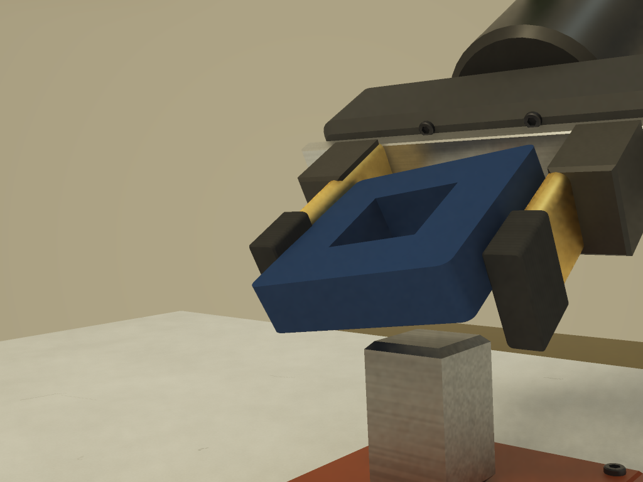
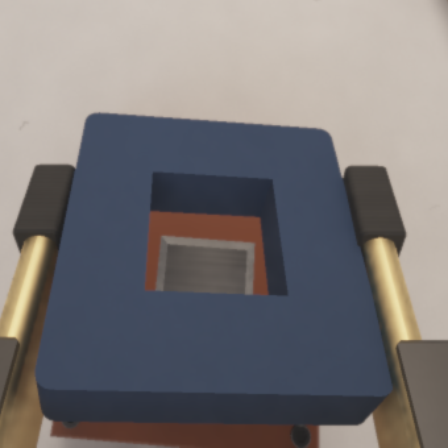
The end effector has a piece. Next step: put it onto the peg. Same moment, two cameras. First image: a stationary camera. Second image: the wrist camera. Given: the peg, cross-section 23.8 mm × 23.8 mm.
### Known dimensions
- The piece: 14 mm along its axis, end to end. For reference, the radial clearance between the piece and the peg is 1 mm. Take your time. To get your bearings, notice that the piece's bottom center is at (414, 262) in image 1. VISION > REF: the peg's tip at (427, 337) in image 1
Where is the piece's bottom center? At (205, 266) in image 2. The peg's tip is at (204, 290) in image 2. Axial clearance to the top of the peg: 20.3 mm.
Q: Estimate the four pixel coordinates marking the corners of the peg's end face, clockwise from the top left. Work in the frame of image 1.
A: (374, 340), (417, 328), (479, 334), (438, 348)

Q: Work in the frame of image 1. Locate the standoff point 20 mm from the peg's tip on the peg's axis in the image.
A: (424, 262)

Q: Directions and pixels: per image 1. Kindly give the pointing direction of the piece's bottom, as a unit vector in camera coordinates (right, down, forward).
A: [0.41, 0.85, 0.33]

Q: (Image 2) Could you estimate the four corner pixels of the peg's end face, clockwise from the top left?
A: (167, 243), (247, 250), (243, 339), (159, 332)

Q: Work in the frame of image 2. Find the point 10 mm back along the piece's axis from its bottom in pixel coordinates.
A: (212, 241)

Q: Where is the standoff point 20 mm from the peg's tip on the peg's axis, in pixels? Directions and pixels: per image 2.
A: (204, 289)

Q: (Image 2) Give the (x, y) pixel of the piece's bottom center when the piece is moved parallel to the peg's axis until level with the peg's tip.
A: (205, 270)

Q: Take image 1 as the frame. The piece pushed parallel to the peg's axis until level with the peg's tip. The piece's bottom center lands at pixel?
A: (417, 340)

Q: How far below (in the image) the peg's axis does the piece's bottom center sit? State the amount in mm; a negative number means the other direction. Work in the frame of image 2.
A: -4

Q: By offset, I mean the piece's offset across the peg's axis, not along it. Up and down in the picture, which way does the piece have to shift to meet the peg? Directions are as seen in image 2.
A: Down

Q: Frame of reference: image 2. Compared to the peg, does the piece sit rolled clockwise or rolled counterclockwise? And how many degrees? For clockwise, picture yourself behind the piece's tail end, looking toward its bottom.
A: Counterclockwise, 4 degrees

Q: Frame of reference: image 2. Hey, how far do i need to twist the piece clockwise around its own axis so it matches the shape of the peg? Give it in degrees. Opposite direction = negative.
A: 4

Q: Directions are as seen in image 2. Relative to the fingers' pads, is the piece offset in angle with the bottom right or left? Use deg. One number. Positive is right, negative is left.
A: -8

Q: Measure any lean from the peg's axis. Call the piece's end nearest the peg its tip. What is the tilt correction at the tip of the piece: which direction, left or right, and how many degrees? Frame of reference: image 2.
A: Right, 7°

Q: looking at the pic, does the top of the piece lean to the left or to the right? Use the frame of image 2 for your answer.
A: right

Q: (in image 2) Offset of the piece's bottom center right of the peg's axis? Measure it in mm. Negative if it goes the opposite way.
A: 0

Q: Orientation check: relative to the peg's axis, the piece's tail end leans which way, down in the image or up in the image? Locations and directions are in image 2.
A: Up

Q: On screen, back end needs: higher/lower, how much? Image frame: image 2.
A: Lower, 26°

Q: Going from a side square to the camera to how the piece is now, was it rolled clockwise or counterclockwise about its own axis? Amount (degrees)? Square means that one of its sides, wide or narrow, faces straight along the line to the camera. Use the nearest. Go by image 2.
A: Counterclockwise, 14 degrees

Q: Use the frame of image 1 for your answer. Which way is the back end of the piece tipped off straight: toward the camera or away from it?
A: The back end is tipped toward the camera.

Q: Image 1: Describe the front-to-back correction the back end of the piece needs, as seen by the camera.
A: Leaning away from the camera
